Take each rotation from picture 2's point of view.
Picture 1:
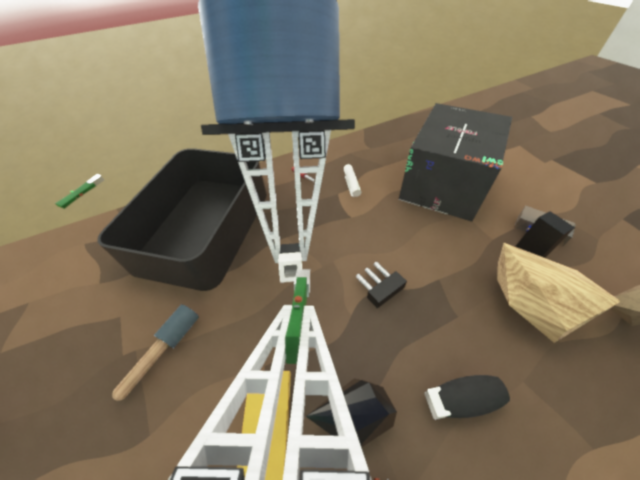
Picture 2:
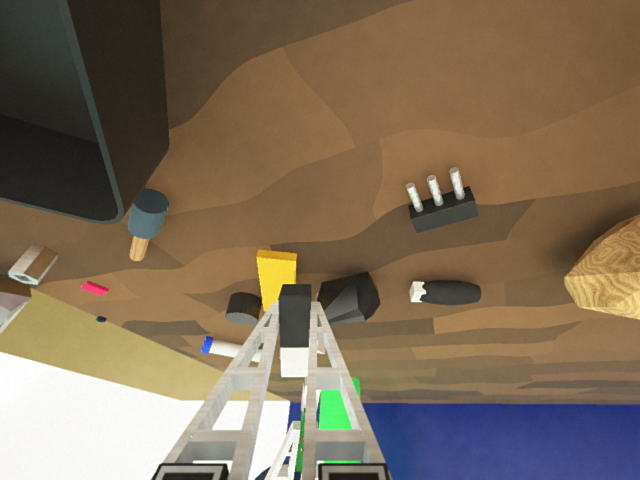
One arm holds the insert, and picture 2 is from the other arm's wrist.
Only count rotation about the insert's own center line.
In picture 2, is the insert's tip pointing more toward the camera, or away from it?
toward
